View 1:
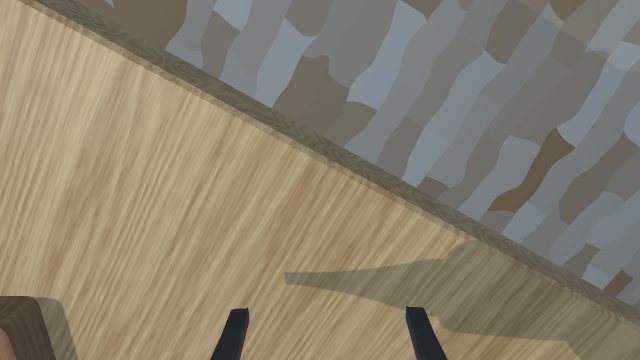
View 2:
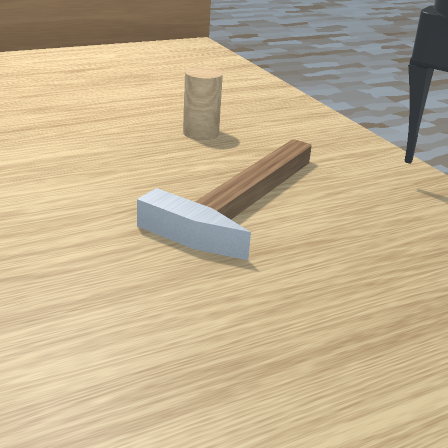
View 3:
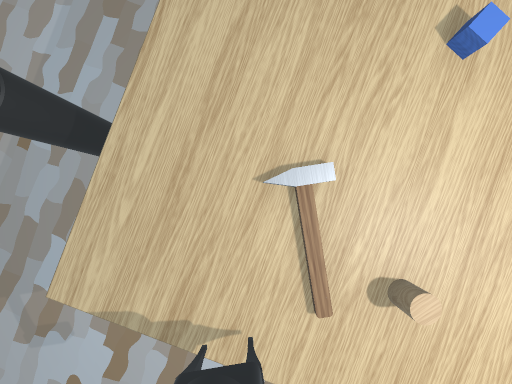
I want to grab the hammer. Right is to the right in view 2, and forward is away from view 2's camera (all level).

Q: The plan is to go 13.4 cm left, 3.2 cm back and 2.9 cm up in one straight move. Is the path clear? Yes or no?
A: Yes
